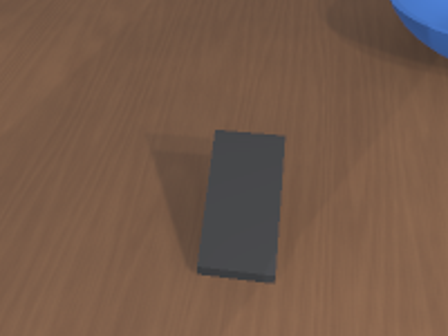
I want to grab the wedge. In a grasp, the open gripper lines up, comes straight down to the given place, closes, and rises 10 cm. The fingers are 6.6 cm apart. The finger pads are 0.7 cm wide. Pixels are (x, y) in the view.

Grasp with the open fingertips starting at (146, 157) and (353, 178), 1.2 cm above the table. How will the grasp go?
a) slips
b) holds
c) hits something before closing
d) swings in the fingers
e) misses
b
